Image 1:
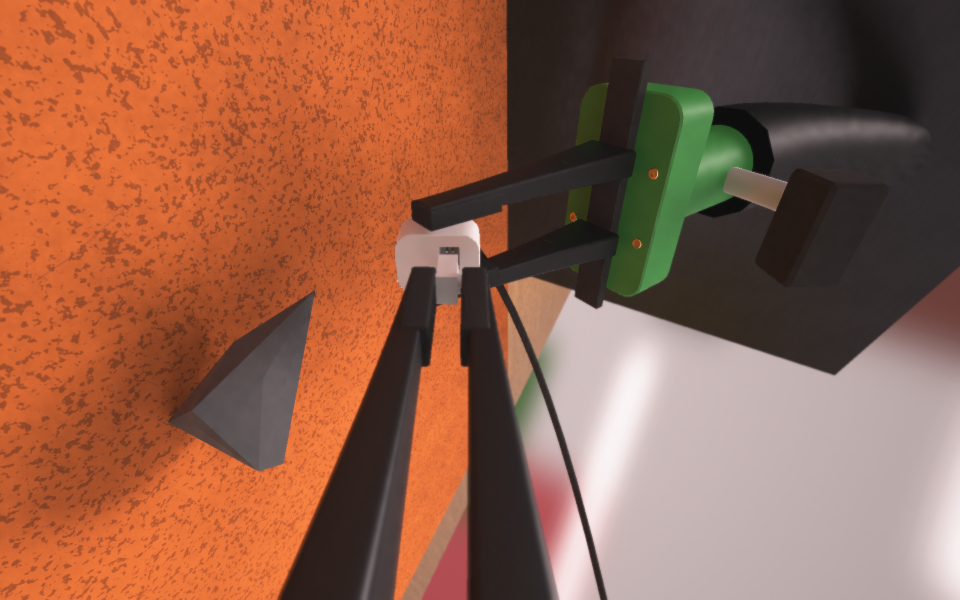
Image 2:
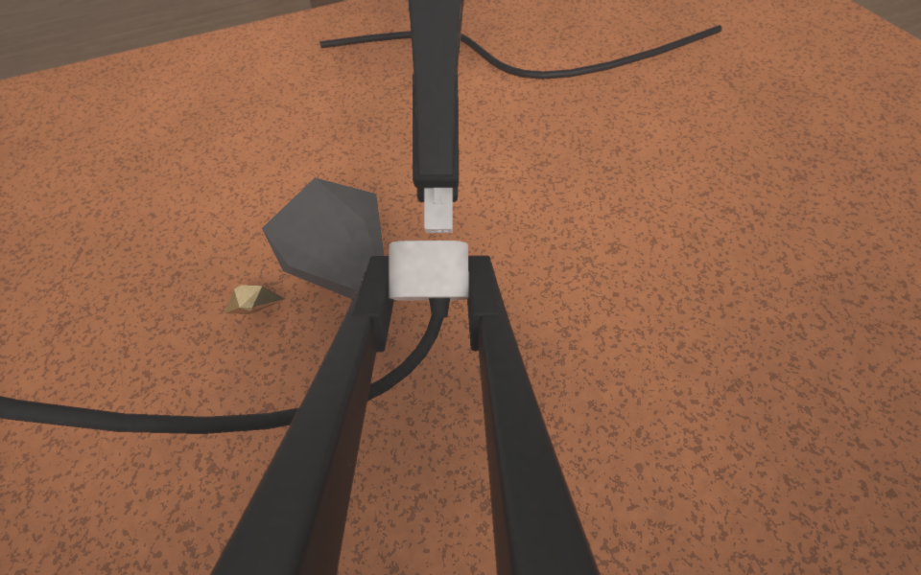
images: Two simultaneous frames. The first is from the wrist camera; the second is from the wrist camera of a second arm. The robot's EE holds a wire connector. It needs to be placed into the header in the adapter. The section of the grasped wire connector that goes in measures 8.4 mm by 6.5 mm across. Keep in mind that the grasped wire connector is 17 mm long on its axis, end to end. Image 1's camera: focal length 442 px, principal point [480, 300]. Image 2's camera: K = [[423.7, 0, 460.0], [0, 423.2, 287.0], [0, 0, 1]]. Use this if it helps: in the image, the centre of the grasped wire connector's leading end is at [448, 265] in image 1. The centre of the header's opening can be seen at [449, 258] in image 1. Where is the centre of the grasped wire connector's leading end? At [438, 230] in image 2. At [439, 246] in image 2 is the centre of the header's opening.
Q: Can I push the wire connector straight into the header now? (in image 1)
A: Yes. It's lined up and straight, so guide it straight in.
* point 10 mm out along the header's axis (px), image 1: [448, 272]
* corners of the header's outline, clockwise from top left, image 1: [439, 246], [459, 247], [459, 269], [440, 269]
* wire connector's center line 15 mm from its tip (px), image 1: [446, 288]
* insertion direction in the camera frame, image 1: [-0.02, -0.54, 0.84]
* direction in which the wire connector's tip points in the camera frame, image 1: [-0.02, -0.54, 0.84]
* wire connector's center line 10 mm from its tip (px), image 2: [438, 199]
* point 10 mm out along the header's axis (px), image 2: [439, 214]
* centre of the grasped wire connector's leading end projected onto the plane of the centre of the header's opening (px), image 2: [438, 246]
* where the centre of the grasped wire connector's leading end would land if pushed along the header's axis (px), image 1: [449, 258]
